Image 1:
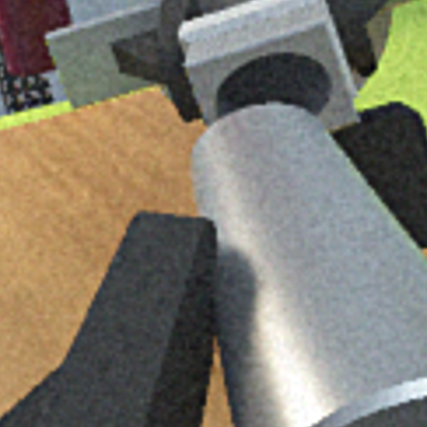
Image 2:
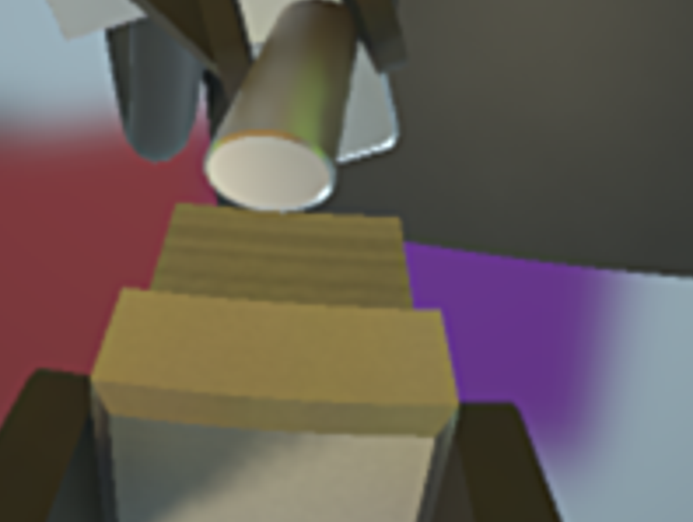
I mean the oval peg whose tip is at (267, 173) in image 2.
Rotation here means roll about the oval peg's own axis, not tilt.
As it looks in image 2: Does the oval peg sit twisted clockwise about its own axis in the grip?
yes

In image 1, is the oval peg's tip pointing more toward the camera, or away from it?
away

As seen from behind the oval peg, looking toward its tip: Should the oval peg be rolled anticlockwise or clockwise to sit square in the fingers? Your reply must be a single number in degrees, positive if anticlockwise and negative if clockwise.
-20

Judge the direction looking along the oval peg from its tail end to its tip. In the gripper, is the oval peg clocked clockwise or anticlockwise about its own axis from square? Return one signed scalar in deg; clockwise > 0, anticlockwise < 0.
-20

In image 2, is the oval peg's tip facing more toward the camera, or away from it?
toward

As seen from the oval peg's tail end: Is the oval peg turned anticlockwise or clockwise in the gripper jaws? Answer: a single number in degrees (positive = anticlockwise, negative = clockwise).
20
